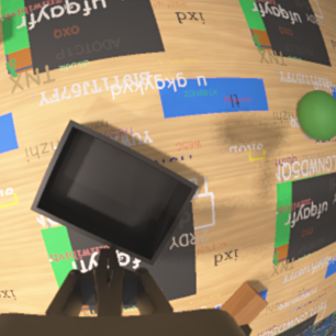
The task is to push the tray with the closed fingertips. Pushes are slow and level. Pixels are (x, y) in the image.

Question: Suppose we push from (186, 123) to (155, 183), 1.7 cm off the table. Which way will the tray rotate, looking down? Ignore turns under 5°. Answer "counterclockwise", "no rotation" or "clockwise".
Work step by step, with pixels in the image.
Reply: In the image, it goes mostly down.
The center of mass is at (113, 191).
The push's line passes right of the center of mass.
Pushing down, right of the center of mass, turns it clockwise.
Answer: clockwise
